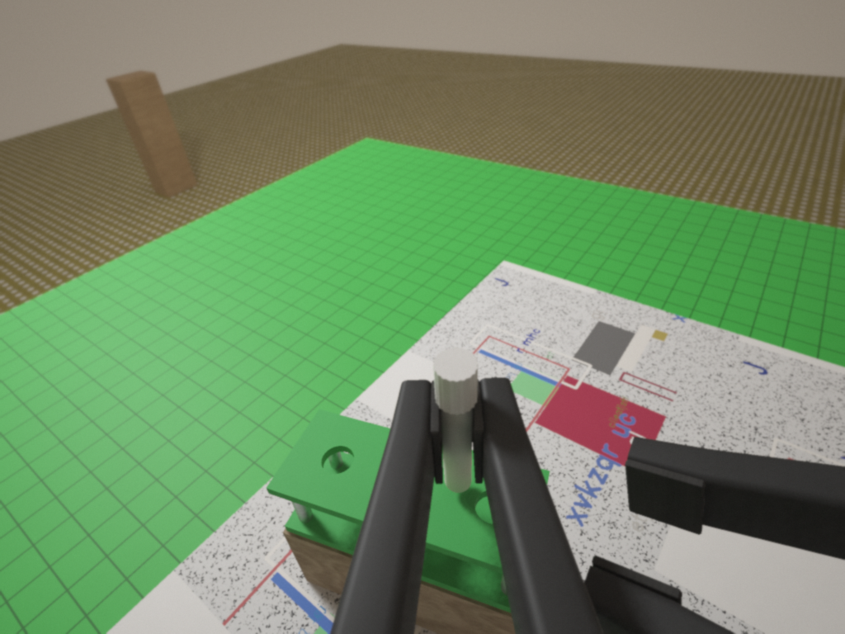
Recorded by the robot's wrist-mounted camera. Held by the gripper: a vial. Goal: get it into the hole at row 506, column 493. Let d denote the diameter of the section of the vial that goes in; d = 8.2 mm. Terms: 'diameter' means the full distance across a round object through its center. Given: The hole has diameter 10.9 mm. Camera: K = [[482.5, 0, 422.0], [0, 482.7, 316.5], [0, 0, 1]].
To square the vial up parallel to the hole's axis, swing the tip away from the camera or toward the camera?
Toward
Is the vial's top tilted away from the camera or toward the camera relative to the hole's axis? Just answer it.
Toward
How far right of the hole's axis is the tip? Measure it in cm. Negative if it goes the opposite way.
-1.06
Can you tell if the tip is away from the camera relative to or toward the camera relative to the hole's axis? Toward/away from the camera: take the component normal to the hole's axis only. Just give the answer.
Away
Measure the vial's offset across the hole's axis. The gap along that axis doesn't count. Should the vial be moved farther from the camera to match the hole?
No
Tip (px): (458, 481)
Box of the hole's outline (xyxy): [475, 489, 511, 523]
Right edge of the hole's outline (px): (511, 507)
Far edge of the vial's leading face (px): (458, 470)
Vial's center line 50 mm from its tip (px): (455, 375)
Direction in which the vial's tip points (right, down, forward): [0.06, 0.73, 0.68]
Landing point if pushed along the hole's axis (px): (458, 487)
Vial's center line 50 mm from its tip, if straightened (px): (453, 364)
